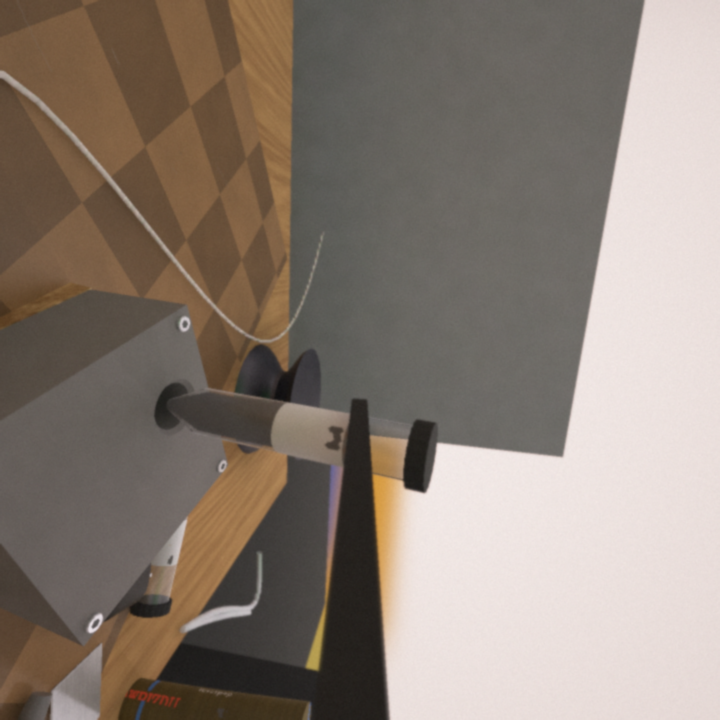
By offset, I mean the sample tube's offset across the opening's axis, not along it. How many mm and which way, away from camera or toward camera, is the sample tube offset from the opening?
5.4 mm toward the camera.
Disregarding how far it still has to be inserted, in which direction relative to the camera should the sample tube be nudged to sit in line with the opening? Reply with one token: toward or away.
away
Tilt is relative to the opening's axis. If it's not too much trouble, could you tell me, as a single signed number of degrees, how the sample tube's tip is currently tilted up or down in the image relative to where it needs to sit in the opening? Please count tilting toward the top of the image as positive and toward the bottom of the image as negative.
-2°
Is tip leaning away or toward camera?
away
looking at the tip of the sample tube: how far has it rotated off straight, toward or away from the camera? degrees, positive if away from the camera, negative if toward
+4°
